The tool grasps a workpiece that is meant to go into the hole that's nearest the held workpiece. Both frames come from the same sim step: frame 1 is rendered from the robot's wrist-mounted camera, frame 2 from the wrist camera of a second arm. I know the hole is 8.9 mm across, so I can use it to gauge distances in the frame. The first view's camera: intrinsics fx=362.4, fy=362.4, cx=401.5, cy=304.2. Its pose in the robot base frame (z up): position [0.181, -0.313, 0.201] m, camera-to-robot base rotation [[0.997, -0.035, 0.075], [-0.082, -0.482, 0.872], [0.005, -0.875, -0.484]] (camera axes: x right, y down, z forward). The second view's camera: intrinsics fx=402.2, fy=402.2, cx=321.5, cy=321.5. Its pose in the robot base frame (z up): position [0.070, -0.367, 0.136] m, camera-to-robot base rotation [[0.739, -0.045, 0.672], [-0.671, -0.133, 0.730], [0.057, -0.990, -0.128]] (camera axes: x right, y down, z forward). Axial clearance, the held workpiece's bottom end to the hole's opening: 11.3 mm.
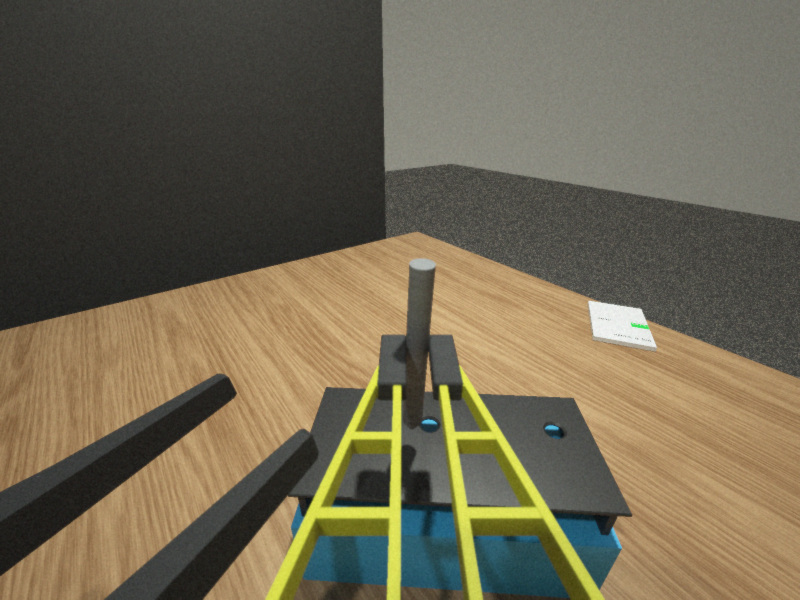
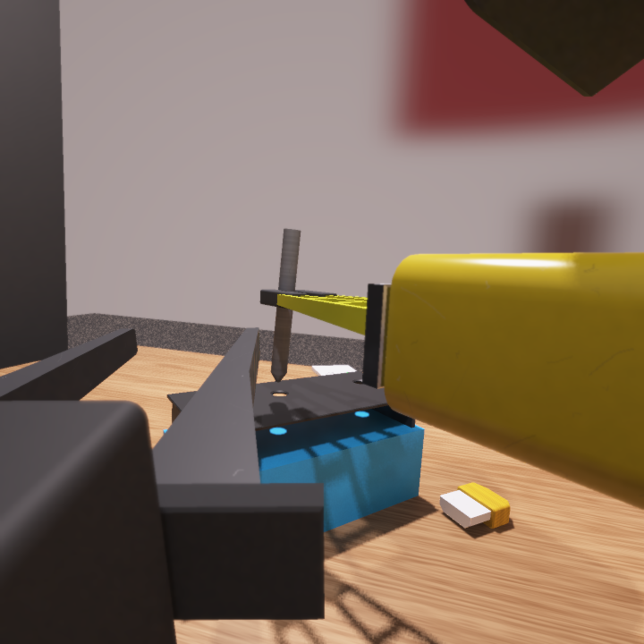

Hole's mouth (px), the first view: (429, 424)
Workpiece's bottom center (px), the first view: (411, 427)
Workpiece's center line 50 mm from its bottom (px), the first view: (417, 336)
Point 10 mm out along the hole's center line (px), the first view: (430, 409)
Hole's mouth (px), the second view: (279, 393)
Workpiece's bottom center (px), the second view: (277, 381)
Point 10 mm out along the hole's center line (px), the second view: (280, 376)
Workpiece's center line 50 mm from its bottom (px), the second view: (286, 288)
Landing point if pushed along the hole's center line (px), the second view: (277, 401)
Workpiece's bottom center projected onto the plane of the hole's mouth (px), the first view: (411, 444)
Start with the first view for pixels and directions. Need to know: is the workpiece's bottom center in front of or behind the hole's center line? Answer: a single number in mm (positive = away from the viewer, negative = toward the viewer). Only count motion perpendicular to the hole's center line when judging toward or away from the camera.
-12.8
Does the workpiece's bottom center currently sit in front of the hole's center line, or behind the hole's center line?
In front
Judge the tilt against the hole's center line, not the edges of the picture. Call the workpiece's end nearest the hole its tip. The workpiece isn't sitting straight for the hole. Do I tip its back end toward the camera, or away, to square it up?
Away
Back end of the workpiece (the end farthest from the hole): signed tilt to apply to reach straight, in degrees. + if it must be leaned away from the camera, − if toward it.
3°
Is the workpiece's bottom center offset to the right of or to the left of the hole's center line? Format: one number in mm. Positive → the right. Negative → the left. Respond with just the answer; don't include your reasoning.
-8.1
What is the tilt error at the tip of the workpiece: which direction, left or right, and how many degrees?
Left, 2°
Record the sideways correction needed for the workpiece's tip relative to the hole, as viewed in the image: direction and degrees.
Right, 2°
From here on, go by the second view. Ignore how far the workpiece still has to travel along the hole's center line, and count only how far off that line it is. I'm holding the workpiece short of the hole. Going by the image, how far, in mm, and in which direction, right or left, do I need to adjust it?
1.2 mm, right
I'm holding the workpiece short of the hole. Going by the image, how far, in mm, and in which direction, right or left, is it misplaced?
1.2 mm, left
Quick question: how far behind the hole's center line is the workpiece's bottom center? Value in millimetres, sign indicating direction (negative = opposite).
-15.1
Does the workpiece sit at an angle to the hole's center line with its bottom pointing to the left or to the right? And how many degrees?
Left, 3 degrees
